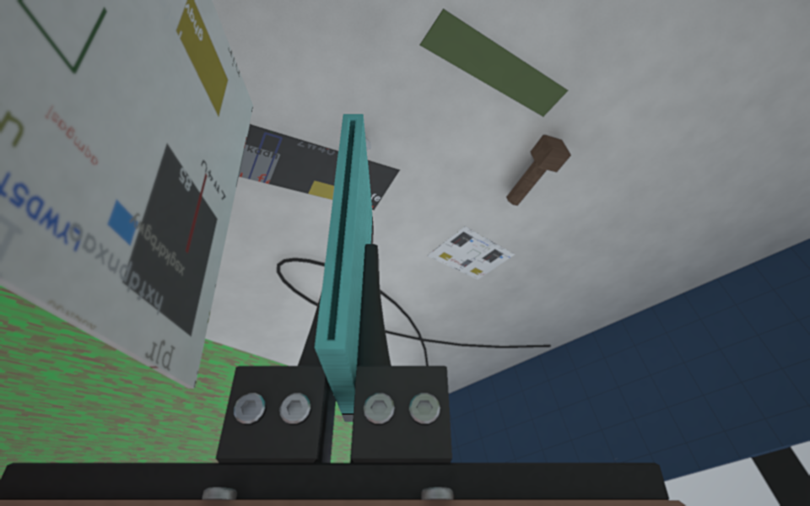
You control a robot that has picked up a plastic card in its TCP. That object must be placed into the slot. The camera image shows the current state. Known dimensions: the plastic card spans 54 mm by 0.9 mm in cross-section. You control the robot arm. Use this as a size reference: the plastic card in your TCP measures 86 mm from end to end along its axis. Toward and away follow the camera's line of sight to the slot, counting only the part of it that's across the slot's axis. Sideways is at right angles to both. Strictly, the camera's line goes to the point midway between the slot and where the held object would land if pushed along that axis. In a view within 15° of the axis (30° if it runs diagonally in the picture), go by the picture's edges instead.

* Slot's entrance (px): (343, 209)
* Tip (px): (226, 222)
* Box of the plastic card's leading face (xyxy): [191, 111, 252, 378]
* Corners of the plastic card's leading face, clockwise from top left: (248, 111), (252, 111), (197, 378), (191, 378)
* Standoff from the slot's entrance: 8.9 mm
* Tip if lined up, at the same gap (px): (338, 177)
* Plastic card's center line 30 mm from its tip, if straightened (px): (141, 54)
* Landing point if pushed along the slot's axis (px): (242, 253)
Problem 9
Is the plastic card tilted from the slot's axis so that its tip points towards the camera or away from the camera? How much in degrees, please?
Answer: Away, 5°
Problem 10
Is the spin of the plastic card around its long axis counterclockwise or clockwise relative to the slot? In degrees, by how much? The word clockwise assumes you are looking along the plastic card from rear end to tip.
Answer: Counterclockwise, 1°
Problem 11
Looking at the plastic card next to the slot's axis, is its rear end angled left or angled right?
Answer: Left
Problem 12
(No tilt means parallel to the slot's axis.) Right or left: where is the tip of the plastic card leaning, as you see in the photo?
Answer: right
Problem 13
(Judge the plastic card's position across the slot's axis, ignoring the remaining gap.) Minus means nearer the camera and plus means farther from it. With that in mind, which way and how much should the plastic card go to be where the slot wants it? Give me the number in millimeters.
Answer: +3.3 mm
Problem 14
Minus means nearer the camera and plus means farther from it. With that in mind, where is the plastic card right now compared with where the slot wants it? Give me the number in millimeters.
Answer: -3.3 mm
